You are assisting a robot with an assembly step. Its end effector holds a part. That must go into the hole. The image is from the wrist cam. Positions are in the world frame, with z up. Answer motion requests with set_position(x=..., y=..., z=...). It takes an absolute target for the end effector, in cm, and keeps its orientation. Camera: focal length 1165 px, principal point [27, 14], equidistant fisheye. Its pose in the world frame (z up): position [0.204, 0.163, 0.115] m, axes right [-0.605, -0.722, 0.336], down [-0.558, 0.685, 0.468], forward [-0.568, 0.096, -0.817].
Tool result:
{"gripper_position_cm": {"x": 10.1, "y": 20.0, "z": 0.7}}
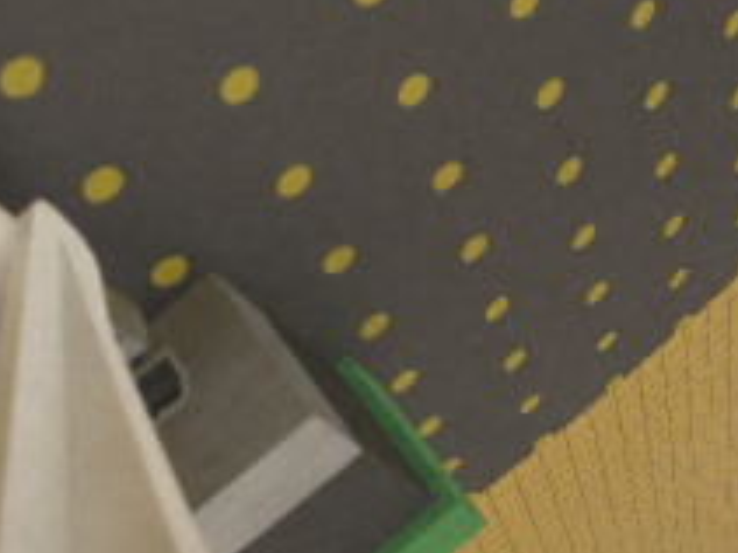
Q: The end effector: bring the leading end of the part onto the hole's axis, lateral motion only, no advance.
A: set_position(x=10.1, y=20.3, z=0.8)
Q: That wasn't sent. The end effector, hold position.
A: set_position(x=10.1, y=20.0, z=0.7)
